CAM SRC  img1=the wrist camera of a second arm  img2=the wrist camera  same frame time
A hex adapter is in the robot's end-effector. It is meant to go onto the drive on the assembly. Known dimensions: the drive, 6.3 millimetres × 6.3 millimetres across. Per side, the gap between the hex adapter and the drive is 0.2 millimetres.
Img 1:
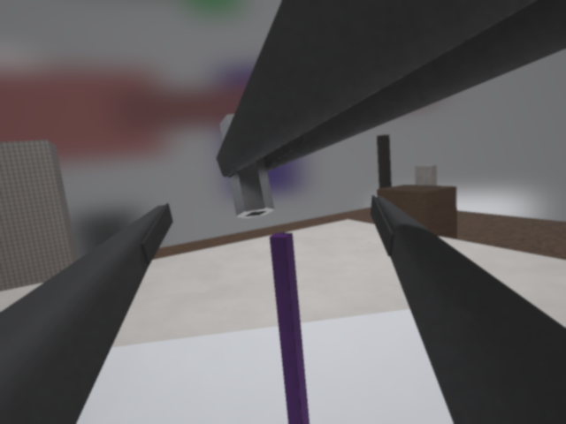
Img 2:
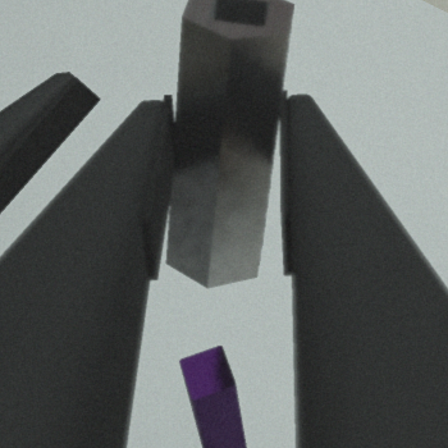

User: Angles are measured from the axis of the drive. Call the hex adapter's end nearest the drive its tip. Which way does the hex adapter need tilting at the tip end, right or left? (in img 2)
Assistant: Right

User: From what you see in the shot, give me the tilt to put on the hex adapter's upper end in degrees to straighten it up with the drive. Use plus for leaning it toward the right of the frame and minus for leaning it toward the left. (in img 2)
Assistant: -12°

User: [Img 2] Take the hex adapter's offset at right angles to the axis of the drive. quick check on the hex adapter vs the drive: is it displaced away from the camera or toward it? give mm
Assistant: away from the camera, 14 mm

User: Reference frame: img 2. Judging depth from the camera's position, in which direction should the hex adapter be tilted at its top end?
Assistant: Toward the camera's position

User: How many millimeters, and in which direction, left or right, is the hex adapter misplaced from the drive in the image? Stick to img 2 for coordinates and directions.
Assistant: 4 mm, right

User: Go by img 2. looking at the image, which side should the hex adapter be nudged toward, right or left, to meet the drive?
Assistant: left

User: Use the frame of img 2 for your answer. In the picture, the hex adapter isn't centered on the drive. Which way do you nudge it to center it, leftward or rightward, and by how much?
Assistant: Leftward, 4 mm

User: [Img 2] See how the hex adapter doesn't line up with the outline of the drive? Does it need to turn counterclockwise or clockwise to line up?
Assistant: counterclockwise

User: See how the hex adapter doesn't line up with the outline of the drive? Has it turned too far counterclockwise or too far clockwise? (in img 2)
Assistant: clockwise

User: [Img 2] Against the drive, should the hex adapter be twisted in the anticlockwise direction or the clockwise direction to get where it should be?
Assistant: anticlockwise
